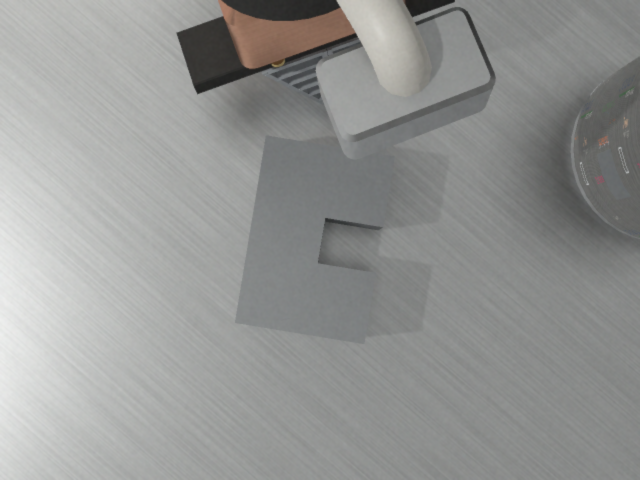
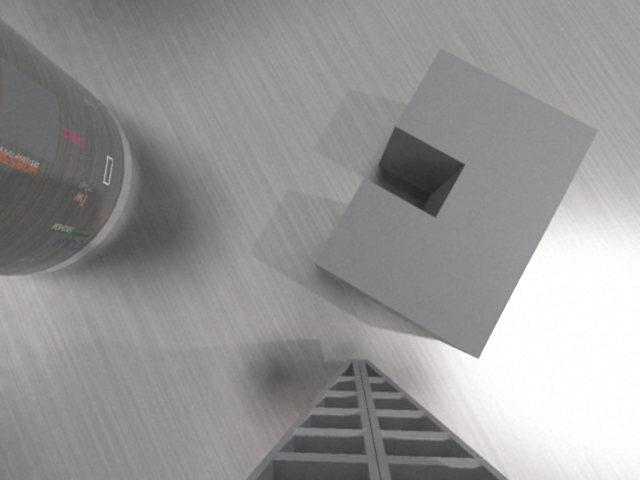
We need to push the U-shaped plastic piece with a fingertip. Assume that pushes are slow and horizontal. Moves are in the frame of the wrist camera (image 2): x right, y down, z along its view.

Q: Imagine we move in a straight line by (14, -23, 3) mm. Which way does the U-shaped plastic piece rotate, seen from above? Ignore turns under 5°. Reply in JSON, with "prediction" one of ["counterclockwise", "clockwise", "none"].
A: {"prediction": "none"}

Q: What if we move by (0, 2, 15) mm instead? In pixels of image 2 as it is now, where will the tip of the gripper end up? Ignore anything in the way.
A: (353, 359)

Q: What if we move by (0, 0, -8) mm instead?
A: (360, 378)

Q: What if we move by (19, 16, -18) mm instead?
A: (441, 457)

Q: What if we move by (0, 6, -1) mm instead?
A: (358, 390)
